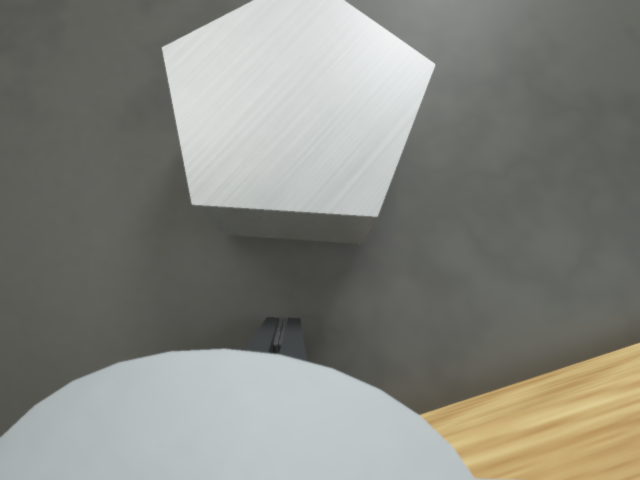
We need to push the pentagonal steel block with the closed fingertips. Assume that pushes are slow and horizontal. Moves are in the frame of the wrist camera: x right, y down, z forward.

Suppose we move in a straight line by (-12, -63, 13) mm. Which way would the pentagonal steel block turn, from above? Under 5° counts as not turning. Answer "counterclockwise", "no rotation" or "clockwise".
clockwise

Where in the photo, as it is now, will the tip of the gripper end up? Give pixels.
(251, 133)

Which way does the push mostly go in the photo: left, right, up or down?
up

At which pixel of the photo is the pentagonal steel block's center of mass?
(298, 128)

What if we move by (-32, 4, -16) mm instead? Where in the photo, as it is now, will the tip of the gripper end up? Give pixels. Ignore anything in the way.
(154, 361)
